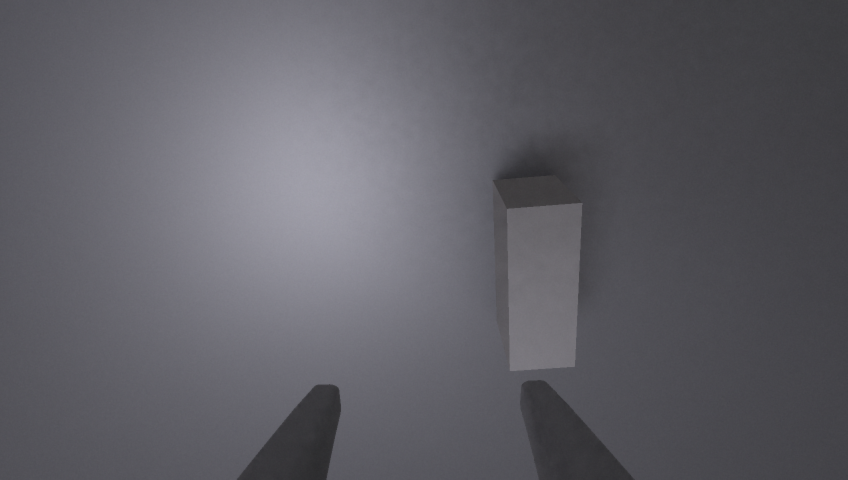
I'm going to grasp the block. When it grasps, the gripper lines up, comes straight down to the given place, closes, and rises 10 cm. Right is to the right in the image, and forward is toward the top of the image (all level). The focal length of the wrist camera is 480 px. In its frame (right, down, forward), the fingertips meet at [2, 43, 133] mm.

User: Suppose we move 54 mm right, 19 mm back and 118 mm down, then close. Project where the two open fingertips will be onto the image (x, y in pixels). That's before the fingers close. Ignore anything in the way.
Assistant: [482, 271] and [578, 269]

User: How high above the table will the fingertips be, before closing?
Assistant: 21 mm

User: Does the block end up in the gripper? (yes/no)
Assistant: yes

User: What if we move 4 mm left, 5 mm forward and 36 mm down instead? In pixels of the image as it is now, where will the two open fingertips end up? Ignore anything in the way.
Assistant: [345, 316] and [491, 313]

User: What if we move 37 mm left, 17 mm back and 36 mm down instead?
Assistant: [257, 366] and [396, 363]

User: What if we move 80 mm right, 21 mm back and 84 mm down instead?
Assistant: [548, 308] and [658, 306]

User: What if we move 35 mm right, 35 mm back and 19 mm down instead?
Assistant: [458, 441] and [604, 438]

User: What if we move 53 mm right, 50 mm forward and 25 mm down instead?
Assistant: [527, 199] and [702, 196]

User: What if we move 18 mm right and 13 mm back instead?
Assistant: [404, 435] and [578, 432]

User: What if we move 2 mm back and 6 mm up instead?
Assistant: [337, 420] and [524, 417]
